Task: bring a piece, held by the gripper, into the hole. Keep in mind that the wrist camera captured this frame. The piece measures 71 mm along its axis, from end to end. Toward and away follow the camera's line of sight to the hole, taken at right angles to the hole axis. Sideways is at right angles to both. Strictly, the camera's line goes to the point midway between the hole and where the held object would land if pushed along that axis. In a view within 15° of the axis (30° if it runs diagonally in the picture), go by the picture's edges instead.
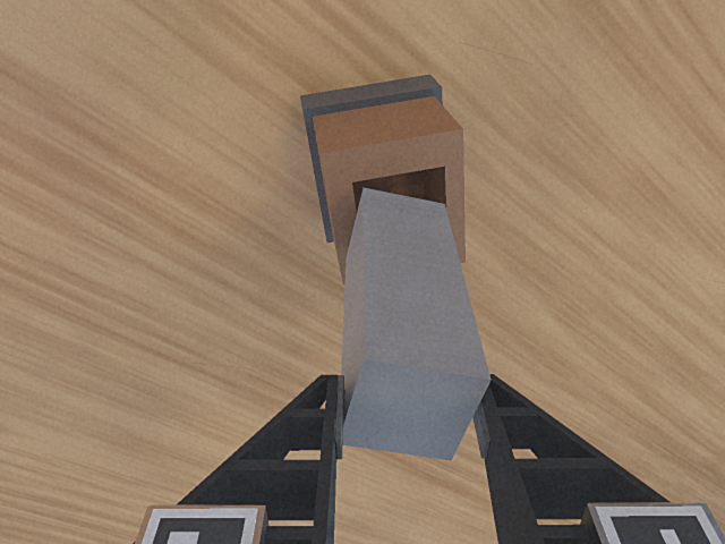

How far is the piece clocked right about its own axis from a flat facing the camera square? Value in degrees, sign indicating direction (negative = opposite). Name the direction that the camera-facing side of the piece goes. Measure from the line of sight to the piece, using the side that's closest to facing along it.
+18.9
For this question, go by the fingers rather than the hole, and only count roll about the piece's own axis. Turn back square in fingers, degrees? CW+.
-13.0°
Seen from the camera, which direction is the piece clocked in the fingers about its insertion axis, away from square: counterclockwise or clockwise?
clockwise
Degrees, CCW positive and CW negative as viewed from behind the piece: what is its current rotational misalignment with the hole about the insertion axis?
-19.3°
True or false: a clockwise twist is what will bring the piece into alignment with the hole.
False
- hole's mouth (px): (402, 215)
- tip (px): (393, 231)
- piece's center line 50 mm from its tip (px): (404, 342)
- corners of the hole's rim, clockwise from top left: (352, 182), (444, 166), (447, 245), (363, 261)
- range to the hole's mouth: 17.2 cm
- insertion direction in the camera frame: [-0.15, -0.55, 0.82]
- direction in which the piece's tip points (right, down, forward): [0.00, -0.56, 0.83]
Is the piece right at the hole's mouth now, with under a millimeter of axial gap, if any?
no
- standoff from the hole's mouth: 0.005 m
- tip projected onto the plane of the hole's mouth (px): (390, 223)
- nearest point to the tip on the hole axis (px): (405, 223)
